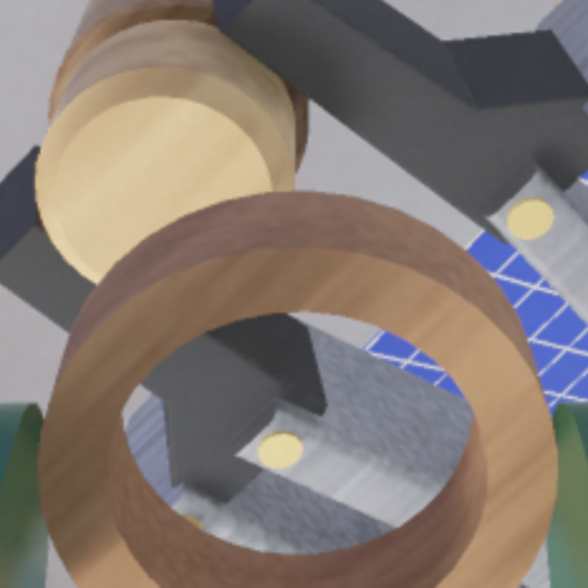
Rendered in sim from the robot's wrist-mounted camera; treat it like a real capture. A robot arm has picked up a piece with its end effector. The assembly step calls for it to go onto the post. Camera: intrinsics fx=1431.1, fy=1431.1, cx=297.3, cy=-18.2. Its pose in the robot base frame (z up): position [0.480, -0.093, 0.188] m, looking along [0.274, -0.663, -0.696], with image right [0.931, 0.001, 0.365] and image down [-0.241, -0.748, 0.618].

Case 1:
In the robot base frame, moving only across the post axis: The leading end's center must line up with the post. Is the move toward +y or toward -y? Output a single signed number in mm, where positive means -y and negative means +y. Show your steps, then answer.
Move to the right ≈ -12.0 mm, along [0.91, -0.09, 0.40]
Move away from the viewer ≈ -2.2 mm, along [-0.24, -0.91, 0.34]
y: -12.0 × -0.09 + -2.2 × -0.91 = 3.1 mm
=> -3.1
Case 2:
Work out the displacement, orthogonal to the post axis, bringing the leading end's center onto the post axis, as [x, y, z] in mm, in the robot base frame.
[-10.4, 3.1, -5.6]
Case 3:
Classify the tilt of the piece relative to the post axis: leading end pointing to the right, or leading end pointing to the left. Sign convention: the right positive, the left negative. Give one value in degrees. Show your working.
Leading end at [297, 407]
10 mm back along its center line: [297, 498]
If it were straight, that would be at [297, 498]
The difference has a component of 0.0 px to the right
At about 15.65 px/mm, that's 0.0 / 15.65 = 0.0 mm
Its tail end leans asin(0.0 / 10) = 0° that way
=> 0
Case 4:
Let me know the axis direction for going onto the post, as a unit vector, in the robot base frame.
[0.33, -0.41, -0.85]
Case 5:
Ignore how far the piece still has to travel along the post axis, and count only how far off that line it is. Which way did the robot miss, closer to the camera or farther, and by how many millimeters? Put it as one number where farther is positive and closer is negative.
+2.2 mm
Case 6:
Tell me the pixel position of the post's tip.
[163, 198]
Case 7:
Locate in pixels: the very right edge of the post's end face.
[271, 208]
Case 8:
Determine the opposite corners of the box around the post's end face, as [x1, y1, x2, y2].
[54, 97, 271, 294]
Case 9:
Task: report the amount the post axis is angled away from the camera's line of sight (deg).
26°
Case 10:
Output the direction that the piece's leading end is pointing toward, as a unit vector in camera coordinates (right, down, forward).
[0.00, -0.30, 0.95]
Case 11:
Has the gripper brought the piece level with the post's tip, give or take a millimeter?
No
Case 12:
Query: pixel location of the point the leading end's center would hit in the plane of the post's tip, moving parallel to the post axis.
[297, 233]
